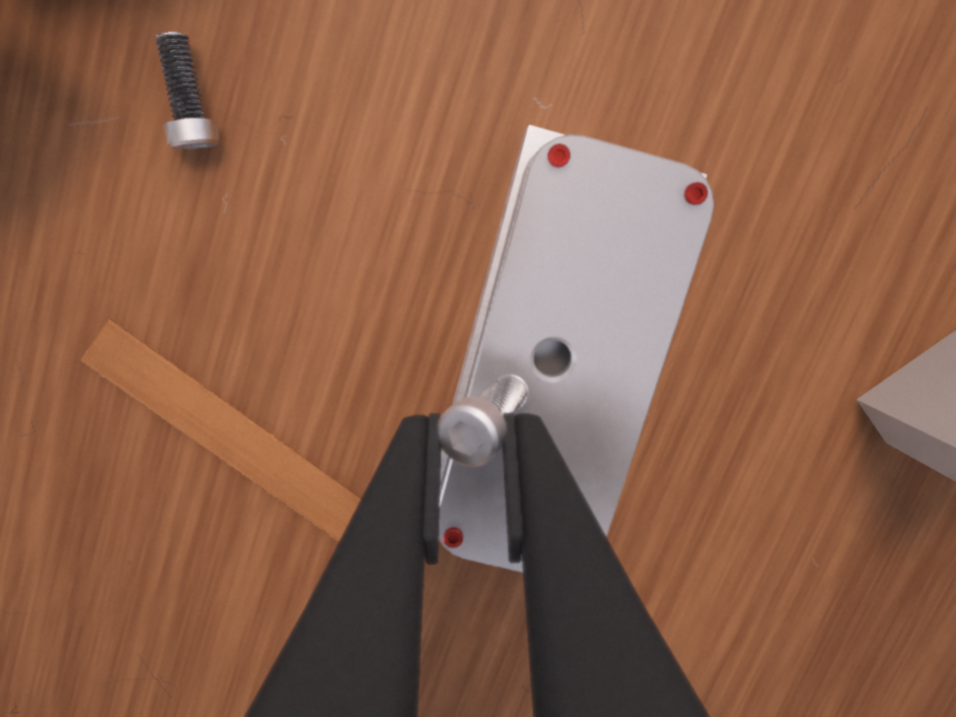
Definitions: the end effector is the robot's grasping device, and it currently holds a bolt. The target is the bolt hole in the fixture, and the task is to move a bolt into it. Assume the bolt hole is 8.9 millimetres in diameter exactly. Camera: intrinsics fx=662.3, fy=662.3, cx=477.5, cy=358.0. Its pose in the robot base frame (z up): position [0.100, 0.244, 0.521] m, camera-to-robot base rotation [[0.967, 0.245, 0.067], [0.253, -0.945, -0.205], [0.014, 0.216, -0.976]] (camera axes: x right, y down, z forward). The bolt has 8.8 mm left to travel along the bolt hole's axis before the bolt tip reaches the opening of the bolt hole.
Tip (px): x=512, y=390
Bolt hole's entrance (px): x=553, y=359
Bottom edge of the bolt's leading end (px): x=512, y=406
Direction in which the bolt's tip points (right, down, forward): [0.38, -0.30, 0.88]
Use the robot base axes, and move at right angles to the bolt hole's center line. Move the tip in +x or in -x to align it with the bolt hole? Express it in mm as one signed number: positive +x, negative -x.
8.4
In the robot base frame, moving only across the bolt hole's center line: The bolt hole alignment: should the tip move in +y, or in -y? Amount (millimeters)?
+y, 7.3 mm
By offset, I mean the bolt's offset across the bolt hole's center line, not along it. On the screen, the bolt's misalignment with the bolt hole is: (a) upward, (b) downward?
(b) downward
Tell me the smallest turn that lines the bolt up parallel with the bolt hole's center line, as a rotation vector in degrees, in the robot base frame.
[-12, 21, 0]
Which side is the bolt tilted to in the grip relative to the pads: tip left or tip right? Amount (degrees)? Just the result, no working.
Right, 23°
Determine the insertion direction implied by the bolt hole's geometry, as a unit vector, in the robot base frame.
[0.00, 0.00, -1.00]
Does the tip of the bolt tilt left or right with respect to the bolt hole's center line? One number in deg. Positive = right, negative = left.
23
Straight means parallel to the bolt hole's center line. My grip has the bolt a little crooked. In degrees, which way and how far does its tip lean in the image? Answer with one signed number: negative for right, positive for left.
-23°
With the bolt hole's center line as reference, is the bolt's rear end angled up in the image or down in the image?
Down
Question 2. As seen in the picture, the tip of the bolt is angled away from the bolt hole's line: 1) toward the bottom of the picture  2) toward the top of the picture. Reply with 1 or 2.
2
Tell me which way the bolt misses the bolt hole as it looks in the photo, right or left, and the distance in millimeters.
Left, 10.0 millimeters
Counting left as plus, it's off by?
10.0 mm
